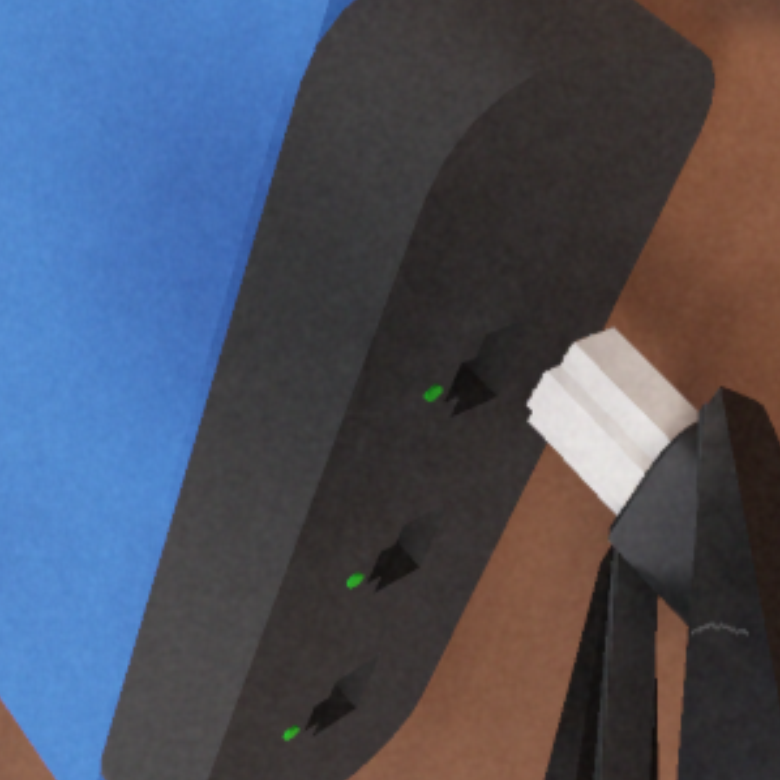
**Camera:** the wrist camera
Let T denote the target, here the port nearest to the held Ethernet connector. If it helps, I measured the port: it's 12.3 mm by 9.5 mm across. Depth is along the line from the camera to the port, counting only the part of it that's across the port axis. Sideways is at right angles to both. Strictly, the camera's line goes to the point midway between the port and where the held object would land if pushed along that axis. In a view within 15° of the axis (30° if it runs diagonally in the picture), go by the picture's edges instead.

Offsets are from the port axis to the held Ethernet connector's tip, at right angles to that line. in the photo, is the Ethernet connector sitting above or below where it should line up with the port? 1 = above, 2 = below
1

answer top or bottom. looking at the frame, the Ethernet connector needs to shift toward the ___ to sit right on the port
bottom

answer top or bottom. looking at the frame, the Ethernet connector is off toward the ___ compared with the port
top

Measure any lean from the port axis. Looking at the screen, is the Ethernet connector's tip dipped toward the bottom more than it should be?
No

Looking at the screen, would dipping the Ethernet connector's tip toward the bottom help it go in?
Yes

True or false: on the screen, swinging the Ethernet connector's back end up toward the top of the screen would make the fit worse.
False
